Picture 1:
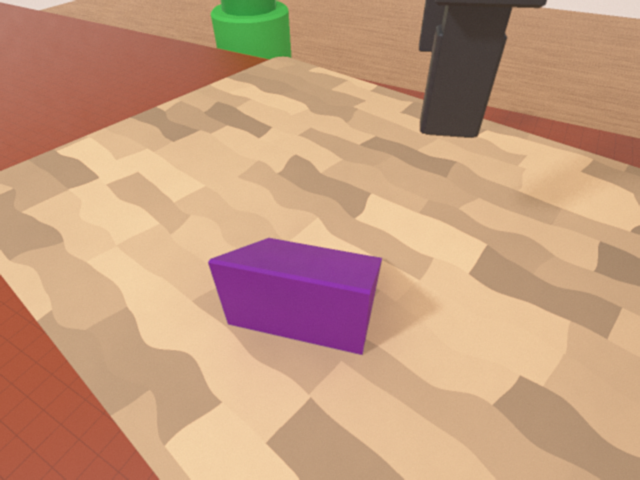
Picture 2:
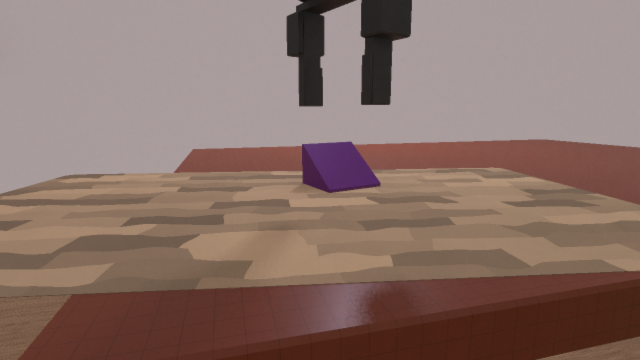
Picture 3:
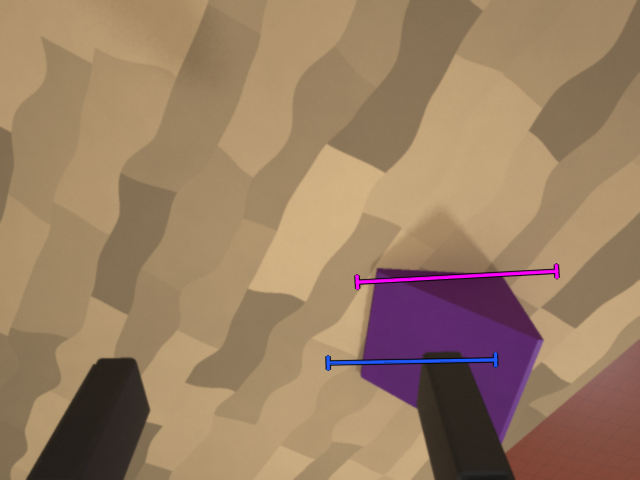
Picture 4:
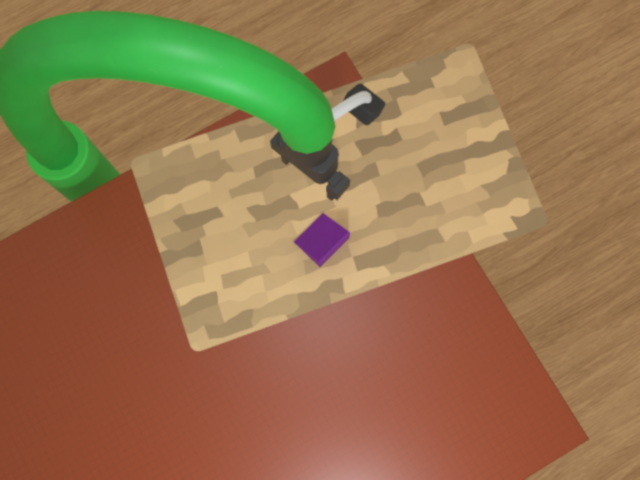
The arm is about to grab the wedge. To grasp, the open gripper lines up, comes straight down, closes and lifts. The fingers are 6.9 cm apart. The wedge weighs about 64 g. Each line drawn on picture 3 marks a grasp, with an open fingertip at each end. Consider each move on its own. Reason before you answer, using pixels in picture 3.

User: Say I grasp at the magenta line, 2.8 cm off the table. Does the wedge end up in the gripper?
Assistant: Open fingertips: (357, 282) and (556, 271)
Way in: clear.
Between the pads: nothing. They close 0.9 cm to the side of it.
Answer: No

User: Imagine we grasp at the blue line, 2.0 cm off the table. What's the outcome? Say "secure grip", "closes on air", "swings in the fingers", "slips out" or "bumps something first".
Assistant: Open fingertips: (328, 362) and (495, 359)
Way in: a finger hits the wedge at (527, 379).
Answer: bumps something first
